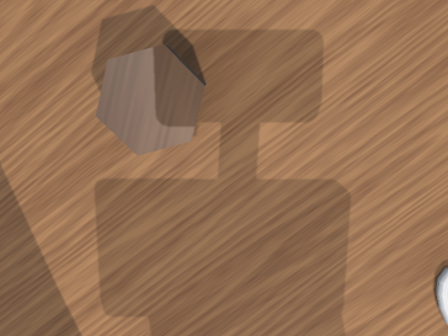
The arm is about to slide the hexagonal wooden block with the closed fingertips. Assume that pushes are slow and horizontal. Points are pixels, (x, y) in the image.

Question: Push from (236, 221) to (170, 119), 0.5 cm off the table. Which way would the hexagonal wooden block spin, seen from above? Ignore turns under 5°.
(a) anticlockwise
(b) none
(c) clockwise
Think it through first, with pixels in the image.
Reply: In the image, it goes mostly up.
The center of mass is at (153, 98).
The push's line passes through the center of mass.
Pushing up, through the center of mass, slides it with almost no turn.
Answer: b
